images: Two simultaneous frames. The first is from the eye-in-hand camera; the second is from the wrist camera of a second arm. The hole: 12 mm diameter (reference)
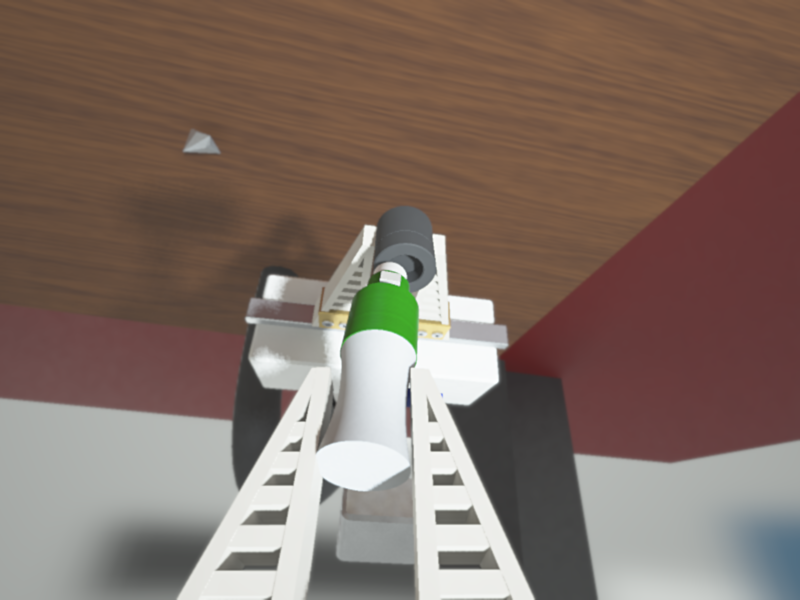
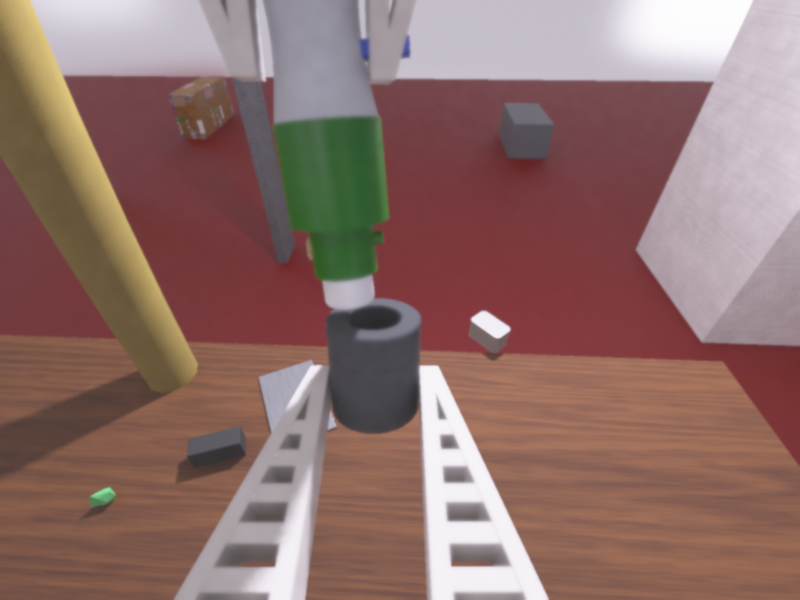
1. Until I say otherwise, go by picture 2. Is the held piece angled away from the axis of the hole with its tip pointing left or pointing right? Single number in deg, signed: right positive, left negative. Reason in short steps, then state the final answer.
Tip at [350, 300]
50 mm back along its center line: [315, 29]
If it were straight, that would be at [336, 25]
The difference has a component of 22.8 px left
At about 6.01 px/mm, that's 22.8 / 6.01 = 3.8 mm
Its tail end leans asin(3.8 / 50) = 4° that way, so its tip points right
Final answer: +4

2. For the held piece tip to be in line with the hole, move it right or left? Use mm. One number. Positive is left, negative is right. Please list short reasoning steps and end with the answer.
Tip at [350, 300], hole at [373, 316]
Gap along the axis ≈ 3.9 mm
Pushed straight in, it lands at [351, 316]
Its miss has a component of 22.4 px left
Scale that way ≈ 4.54 px/mm
Offset = 22.4 / 4.54 = 4.9 mm
Final answer: -4.9

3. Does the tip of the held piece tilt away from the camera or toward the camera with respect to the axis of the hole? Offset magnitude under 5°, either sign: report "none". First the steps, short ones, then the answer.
If it were straight, the held piece would be seen about 66° from end-on
It's seen about 69° from end-on
Its tail end leans 69 - 66 = 3° away from the camera, so its tip points toward the camera
Final answer: none
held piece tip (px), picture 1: [390, 275]
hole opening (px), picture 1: [405, 270]
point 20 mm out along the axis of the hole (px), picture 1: [406, 312]
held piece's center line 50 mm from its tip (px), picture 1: [371, 405]
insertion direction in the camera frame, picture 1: [-0.01, -0.68, 0.74]
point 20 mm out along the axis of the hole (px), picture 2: [371, 227]
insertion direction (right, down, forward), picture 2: [-0.01, 0.91, 0.41]
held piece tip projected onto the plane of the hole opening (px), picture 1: [390, 267]
